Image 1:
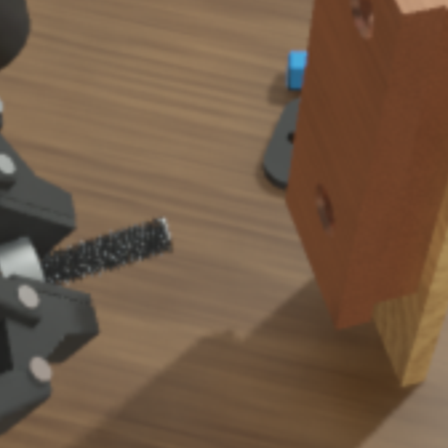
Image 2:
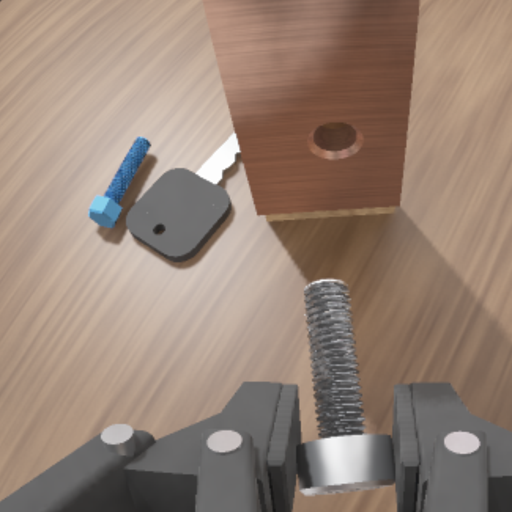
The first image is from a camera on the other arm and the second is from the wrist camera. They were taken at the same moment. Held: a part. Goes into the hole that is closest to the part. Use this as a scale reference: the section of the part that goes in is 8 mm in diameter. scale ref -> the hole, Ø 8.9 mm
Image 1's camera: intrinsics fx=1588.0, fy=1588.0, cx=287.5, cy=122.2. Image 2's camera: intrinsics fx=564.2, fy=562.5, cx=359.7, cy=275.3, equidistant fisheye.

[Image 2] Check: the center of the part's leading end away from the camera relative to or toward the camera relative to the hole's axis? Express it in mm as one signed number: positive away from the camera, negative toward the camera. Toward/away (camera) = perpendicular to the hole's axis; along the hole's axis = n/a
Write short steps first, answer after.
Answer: Image 2: tip at (326, 287), hole at (335, 141)
Image 1: tip at (167, 233), hole at (325, 209)
Let g be the gap along the axis, d the offset away from image 2's camera, and s the offset to the right in image 2
s ≈ -3.3 mm
In image 2 it looks 24.5 mm out along the axis: 0.75 g + 0.66 d + 0.01 s = 24.5
In image 1 it looks 31.5 mm out along the axis: 0.96 g + 0.23 d - 0.14 s = 31.5
Solving: g = 32.2 mm, d = 0.6 mm
Final answer: 0.6
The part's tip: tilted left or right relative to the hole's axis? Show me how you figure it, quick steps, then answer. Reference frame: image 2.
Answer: Tip at (326, 287)
30 mm back along its center line: (346, 464)
If it were straight, that would be at (336, 464)
The difference has a component of 9.1 px right
At about 6.54 px/mm, that's 9.1 / 6.54 = 1.4 mm
Its rear end leans asin(1.4 / 30) = 3° that way, so its tip points left
Final answer: Left
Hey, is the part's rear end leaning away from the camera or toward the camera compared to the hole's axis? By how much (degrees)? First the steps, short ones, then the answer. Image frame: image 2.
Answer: If it were straight, the part would be seen about 63° from end-on
It's seen about 67° from end-on
Its rear end leans 67 - 63 = 4° away from the camera, so its tip points toward the camera
Final answer: Away, 4°
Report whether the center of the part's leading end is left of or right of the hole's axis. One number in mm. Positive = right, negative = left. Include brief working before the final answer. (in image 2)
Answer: Tip at (326, 287), hole at (335, 141)
Gap along the axis ≈ 32.1 mm
Pushed straight in, it lands at (319, 145)
Its miss has a component of 16.3 px left
Scale that way ≈ 5.0 px/mm
Offset = 16.3 / 5.0 = 3.3 mm
Final answer: -3.3
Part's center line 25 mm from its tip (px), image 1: (45, 271)
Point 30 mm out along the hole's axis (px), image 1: (182, 242)
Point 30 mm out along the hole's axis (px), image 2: (344, 273)
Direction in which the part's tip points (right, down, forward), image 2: [-0.12, -0.91, 0.40]
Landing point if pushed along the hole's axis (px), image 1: (319, 199)
